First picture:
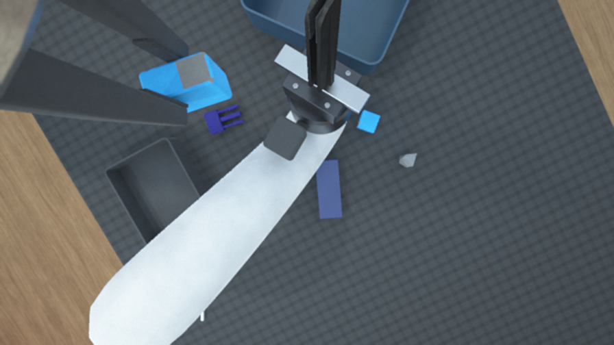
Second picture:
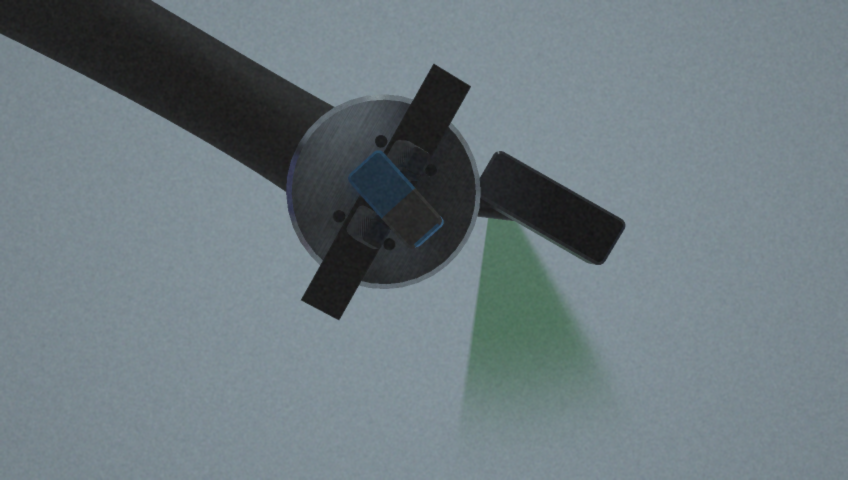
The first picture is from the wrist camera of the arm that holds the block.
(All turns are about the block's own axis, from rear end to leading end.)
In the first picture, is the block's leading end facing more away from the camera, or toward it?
away
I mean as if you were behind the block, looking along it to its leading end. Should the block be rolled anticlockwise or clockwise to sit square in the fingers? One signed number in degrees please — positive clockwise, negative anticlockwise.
19
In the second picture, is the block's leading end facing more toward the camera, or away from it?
toward
